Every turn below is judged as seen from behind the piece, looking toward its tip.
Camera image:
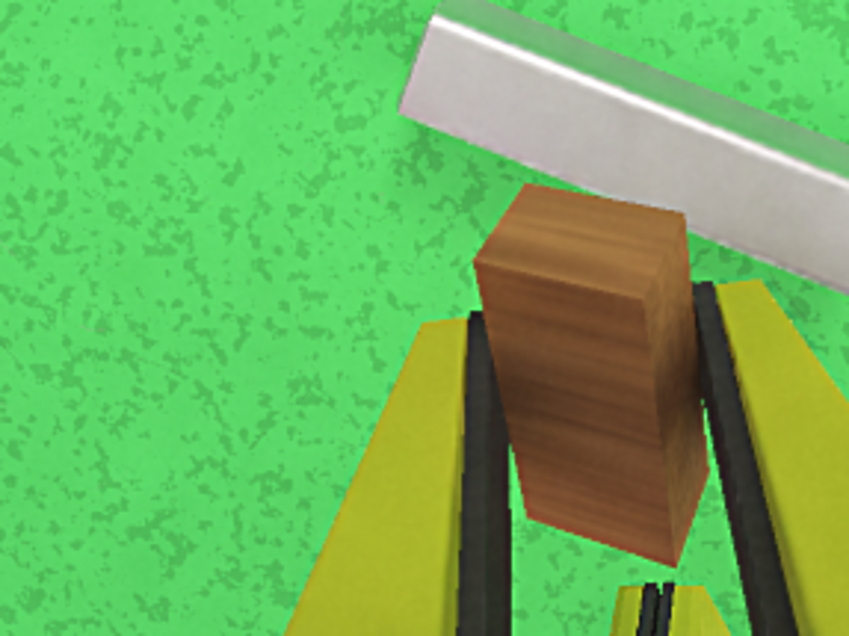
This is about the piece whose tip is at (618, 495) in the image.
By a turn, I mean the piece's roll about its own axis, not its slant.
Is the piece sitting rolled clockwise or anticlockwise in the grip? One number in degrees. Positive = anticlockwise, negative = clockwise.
-27
